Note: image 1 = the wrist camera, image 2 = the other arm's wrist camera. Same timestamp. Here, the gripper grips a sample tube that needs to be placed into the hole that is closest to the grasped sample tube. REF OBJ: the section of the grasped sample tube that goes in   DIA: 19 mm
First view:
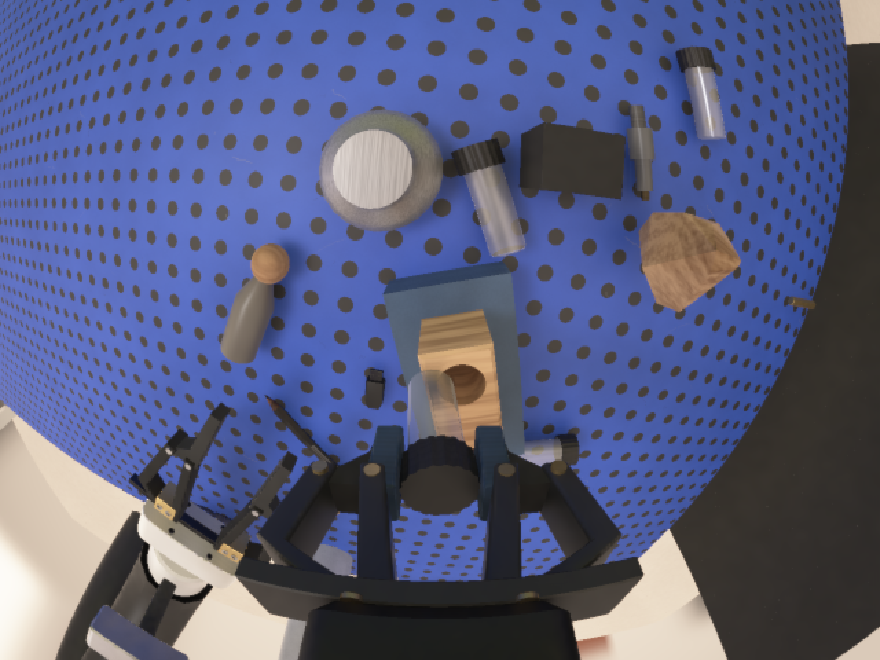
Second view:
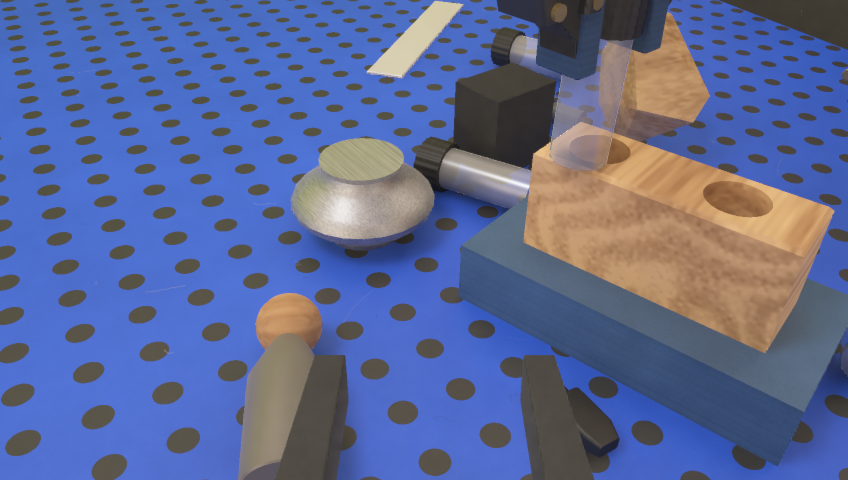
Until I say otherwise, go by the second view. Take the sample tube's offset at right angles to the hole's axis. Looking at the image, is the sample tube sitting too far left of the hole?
Yes

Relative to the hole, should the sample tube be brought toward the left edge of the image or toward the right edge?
It should be brought toward the right edge.

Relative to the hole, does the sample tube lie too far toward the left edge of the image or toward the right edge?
It lies too far toward the left edge.

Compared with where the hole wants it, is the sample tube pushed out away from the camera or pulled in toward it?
Pulled in

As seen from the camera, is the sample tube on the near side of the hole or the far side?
near

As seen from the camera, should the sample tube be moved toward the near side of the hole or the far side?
far

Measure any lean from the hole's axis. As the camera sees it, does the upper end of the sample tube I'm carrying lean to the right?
Yes

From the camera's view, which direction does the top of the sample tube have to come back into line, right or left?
Left

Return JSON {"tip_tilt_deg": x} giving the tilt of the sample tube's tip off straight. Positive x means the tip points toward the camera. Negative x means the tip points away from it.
{"tip_tilt_deg": 4}

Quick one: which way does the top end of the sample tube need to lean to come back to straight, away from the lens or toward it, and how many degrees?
Toward the lens, 4°

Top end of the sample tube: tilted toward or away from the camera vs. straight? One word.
away
